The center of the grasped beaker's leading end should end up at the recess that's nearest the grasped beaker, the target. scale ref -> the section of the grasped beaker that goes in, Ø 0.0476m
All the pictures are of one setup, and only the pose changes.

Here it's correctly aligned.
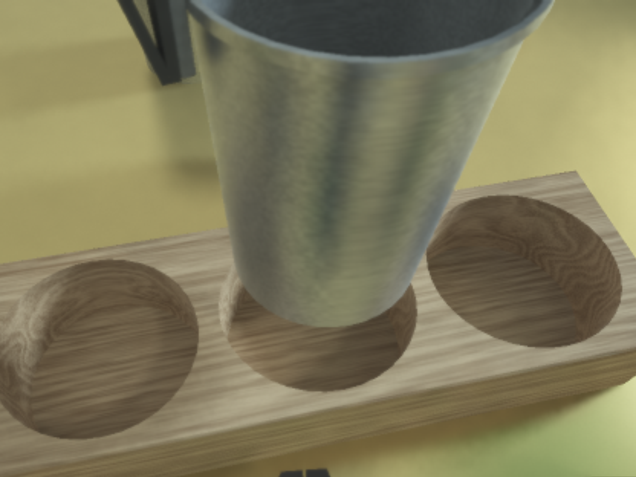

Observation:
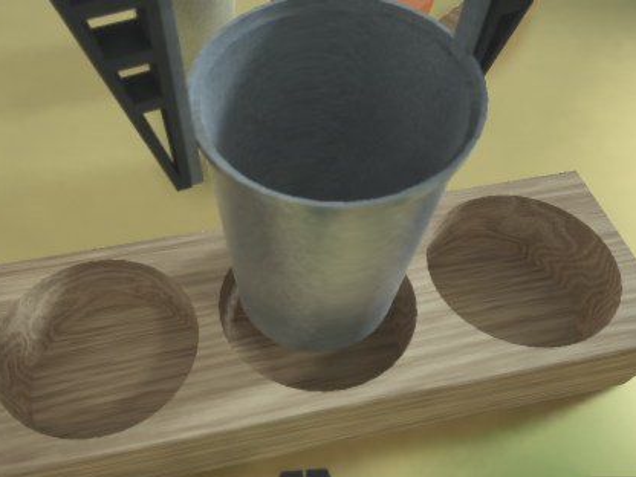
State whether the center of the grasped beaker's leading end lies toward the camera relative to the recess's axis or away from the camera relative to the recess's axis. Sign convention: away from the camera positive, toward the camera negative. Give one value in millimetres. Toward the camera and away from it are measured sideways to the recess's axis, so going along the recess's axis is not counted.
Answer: 5.8
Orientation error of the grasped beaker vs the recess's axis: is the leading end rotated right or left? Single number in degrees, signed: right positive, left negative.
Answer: 0
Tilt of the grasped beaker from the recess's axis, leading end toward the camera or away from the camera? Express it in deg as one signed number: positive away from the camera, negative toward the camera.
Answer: 4
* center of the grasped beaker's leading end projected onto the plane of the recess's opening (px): (314, 285)

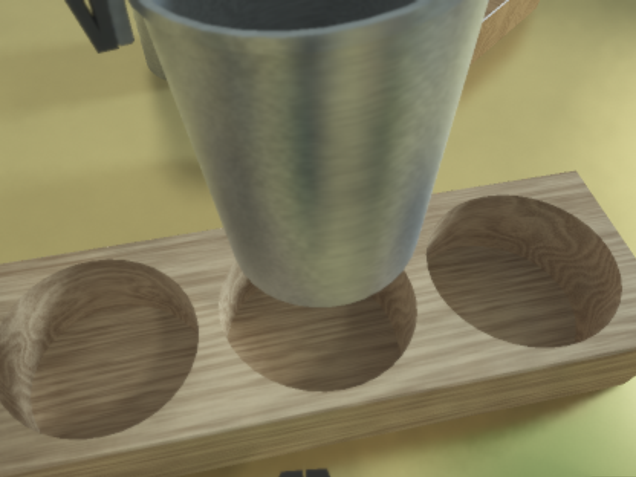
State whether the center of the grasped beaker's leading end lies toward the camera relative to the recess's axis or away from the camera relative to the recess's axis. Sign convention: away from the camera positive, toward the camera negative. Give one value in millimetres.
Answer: 2.8
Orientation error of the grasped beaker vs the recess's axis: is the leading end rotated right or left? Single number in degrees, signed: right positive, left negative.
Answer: 6
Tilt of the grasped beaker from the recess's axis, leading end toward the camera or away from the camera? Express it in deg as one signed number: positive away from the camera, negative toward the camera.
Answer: 4
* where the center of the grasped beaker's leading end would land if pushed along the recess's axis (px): (314, 293)

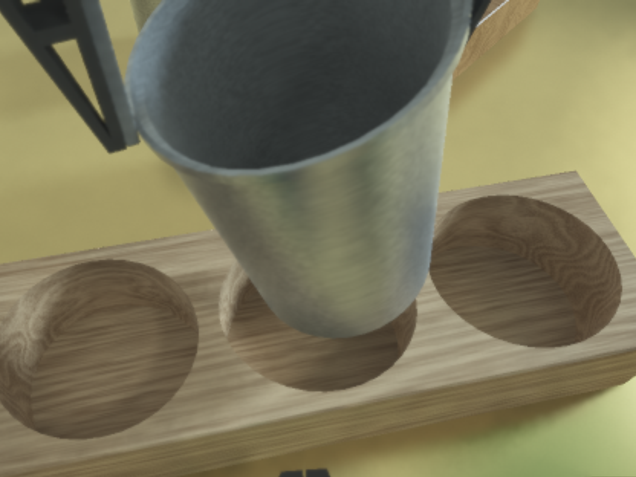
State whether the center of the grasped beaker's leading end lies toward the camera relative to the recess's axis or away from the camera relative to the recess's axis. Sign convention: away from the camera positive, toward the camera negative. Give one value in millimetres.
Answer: 3.4
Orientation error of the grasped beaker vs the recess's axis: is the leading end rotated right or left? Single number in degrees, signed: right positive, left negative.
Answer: 13
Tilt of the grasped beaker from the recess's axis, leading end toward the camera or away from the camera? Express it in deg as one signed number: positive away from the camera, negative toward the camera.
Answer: 8
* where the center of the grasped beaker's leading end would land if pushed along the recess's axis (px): (334, 294)
